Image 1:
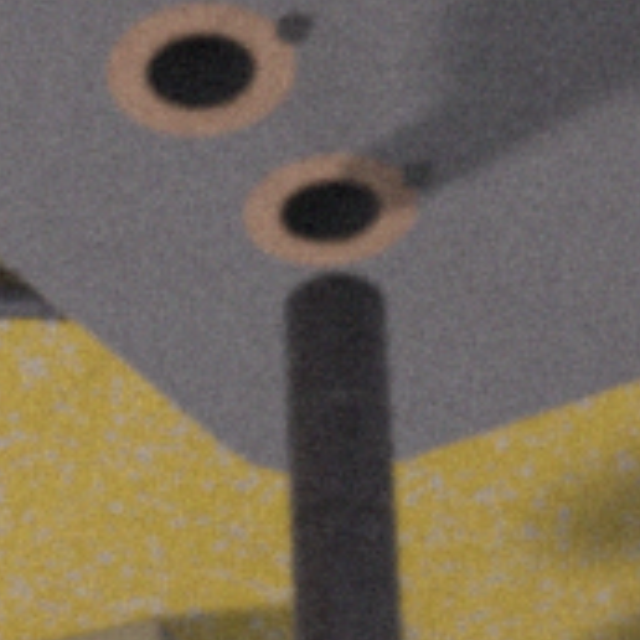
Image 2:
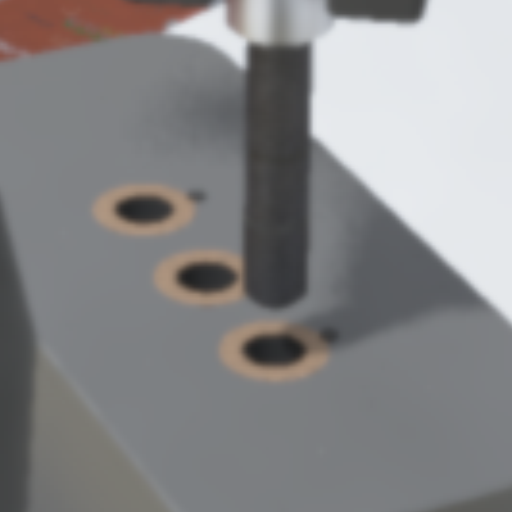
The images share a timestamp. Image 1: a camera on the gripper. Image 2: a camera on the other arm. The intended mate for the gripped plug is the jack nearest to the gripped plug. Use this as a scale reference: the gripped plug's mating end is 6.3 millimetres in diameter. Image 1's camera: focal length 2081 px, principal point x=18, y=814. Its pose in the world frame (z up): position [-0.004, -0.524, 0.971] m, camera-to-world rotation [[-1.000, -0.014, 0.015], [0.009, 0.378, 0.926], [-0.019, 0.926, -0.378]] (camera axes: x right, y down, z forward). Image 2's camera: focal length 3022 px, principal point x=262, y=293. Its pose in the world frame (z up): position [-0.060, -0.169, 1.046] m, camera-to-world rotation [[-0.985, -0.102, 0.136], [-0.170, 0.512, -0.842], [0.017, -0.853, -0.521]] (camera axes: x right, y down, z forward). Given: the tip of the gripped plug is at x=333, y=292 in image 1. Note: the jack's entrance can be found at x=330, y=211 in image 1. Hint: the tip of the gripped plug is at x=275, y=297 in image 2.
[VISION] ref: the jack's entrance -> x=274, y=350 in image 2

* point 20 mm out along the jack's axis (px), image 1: x=342, y=485
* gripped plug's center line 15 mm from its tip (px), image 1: x=342, y=502
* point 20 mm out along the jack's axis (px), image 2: x=278, y=173
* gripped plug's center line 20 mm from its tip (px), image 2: x=278, y=116
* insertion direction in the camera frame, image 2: [-0.02, 0.85, 0.52]
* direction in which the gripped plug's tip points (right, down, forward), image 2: [-0.01, 0.85, 0.52]
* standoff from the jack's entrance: 6.2 mm
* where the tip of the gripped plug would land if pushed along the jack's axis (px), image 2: x=274, y=350
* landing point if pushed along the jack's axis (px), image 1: x=330, y=212
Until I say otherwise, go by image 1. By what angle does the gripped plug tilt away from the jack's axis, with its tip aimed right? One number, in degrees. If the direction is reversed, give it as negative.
0.2
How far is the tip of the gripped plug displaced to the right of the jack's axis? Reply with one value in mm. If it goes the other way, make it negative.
0.0
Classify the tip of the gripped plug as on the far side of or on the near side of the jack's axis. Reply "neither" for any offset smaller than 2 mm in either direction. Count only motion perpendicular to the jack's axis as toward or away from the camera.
neither
